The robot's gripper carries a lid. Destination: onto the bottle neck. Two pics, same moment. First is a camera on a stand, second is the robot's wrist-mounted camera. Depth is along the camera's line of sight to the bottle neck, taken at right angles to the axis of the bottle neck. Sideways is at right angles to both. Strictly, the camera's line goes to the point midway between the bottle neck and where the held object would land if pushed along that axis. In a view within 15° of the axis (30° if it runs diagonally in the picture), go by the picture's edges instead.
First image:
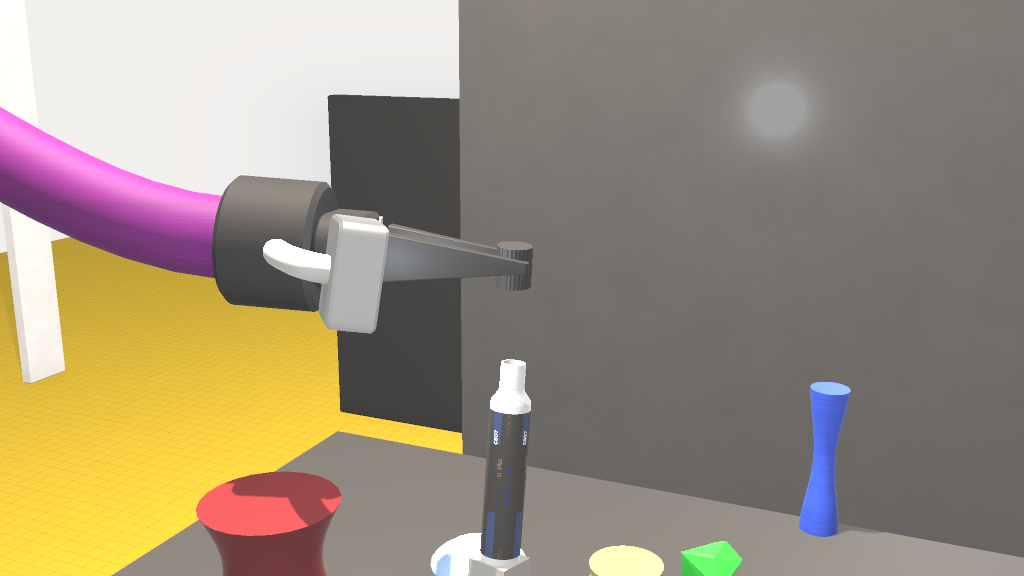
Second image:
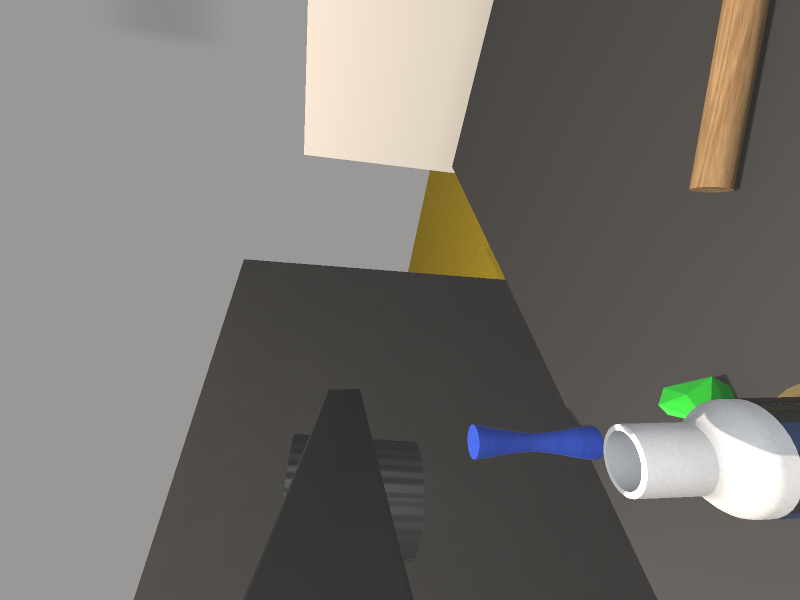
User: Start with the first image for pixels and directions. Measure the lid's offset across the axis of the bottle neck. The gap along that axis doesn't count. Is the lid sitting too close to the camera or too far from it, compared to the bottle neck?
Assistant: Too far
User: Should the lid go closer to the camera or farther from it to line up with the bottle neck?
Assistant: Closer
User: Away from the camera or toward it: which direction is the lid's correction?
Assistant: Toward the camera.
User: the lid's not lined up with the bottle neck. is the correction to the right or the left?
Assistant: to the right
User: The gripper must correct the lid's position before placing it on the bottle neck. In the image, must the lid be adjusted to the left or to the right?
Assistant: To the right
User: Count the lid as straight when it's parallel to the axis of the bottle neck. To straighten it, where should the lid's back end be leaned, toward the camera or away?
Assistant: It should be leaned away from the camera.
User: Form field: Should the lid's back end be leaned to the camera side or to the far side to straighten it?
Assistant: The back end should be leaned 7° to the far side.
